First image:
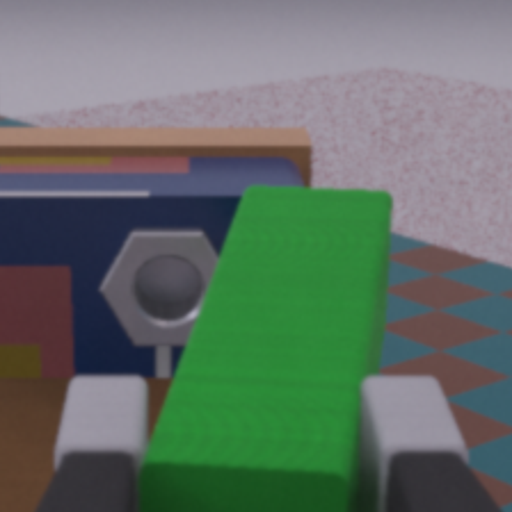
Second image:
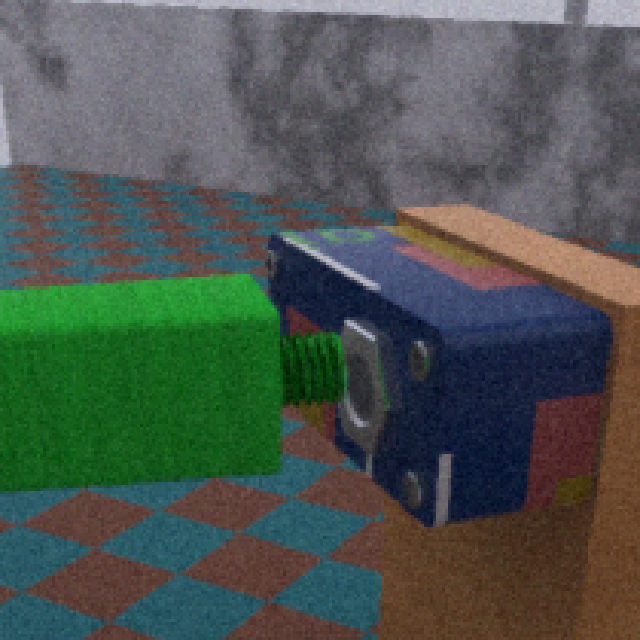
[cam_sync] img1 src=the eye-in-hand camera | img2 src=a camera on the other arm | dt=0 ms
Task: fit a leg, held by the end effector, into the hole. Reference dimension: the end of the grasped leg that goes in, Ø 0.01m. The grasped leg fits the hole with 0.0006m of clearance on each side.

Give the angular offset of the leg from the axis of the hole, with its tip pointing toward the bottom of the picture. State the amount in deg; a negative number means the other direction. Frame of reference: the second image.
3
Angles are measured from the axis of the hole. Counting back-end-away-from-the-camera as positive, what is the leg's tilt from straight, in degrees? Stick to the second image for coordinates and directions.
8 degrees
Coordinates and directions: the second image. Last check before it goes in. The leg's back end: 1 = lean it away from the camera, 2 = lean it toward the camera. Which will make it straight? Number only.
2
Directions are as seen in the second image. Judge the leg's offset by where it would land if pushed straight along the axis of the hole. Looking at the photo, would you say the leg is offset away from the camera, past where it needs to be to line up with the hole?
No
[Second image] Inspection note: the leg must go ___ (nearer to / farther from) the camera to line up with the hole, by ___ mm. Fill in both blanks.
Farther from, 26.3 mm
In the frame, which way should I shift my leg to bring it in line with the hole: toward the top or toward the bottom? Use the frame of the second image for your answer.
bottom
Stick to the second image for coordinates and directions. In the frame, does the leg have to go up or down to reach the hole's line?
It has to go down in the frame.
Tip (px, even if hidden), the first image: (320, 241)
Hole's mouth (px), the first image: (168, 290)
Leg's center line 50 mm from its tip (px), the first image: (292, 352)
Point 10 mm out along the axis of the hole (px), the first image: (167, 309)
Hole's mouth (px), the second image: (357, 388)
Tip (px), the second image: (337, 367)
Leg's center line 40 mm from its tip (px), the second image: (32, 387)
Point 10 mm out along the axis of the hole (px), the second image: (300, 395)
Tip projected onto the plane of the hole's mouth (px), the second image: (427, 357)
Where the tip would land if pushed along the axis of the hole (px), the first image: (313, 218)
